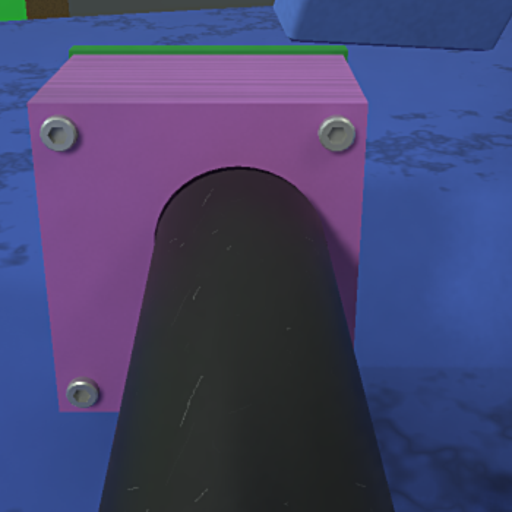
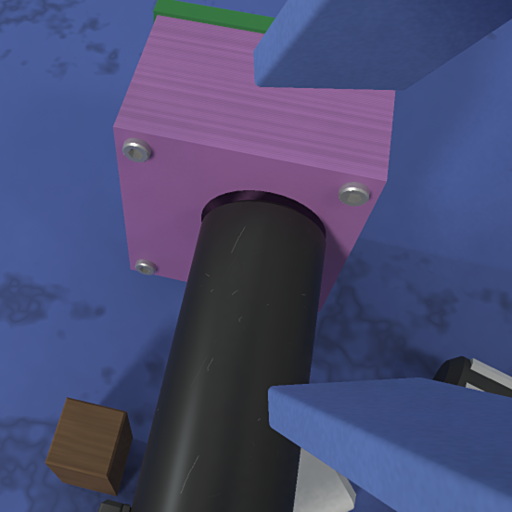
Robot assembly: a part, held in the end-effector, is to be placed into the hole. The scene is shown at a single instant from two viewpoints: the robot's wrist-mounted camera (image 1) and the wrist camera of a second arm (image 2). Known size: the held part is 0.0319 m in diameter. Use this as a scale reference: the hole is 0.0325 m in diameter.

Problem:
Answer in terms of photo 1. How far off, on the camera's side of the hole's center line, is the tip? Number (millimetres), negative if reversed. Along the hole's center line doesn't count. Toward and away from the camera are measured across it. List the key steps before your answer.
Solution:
Photo 1: tip at [240, 243], hole at [238, 245]
Photo 2: tip at [263, 232], hole at [262, 229]
Let g be the gap along the axis, d the offset away from photo 1's camera, and s the offset to the right in photo 1
s ≈ 0.4 mm
In photo 1 it looks -0.2 mm out along the axis: 0.45 g + 0.89 d = -0.2
In photo 2 it looks 0.8 mm out along the axis: 0.84 g + 0.55 d + 0.02 s = 0.8
Solving: g = 1.6 mm, d = -1.0 mm
Answer: 1.0
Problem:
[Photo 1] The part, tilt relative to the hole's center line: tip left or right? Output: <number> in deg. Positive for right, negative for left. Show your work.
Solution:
Tip at [240, 243]
50 mm back along its center line: [244, 421]
If it were straight, that would be at [236, 420]
The difference has a component of 7.7 px right
At about 7.78 px/mm, that's 7.7 / 7.78 = 1.0 mm
Its rear end leans asin(1.0 / 50) = 1° that way, so its tip points left
Answer: -1
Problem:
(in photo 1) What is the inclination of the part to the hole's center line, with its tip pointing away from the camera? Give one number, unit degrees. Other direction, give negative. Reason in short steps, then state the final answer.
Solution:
If it were straight, the part would be seen about 27° from end-on
It's seen about 27° from end-on
Its rear end leans 27 - 27 = 0°
Answer: 0
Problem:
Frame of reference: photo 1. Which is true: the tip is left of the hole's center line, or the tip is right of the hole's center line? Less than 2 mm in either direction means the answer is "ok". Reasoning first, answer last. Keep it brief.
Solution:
Tip at [240, 243], hole at [238, 245]
Gap along the axis ≈ 1.6 mm
Pushed straight in, it lands at [240, 240]
Its miss has a component of 2.0 px right
Scale that way ≈ 5.21 px/mm
Offset = 2.0 / 5.21 = 0.4 mm
Answer: ok
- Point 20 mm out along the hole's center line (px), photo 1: [237, 299]
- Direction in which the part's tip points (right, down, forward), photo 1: [-0.02, -0.36, 0.93]
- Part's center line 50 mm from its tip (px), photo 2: [227, 424]
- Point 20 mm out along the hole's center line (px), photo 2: [247, 296]
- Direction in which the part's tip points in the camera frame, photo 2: [0.22, -0.85, 0.48]
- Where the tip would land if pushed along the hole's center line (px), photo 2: [264, 227]
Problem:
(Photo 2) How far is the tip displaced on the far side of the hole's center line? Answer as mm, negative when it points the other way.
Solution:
-1.0
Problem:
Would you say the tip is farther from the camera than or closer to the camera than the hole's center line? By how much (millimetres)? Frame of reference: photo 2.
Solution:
Closer, 1.0 mm
